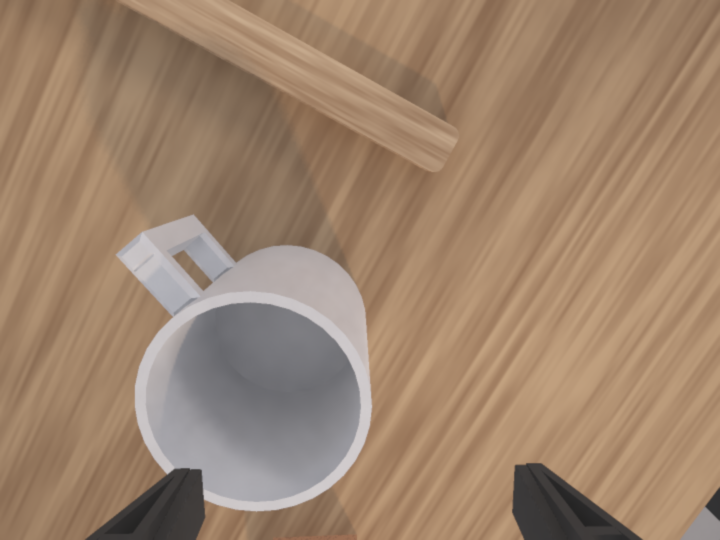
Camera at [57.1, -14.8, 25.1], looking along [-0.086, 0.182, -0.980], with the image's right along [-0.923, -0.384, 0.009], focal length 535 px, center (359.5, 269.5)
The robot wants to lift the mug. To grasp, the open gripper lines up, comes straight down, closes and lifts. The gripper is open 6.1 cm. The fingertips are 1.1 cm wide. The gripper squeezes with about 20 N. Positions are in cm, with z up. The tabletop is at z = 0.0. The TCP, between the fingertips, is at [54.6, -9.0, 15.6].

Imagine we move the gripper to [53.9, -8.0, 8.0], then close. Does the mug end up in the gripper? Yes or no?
Yes

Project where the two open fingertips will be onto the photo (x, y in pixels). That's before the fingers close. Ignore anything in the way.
[278, 386] and [456, 384]
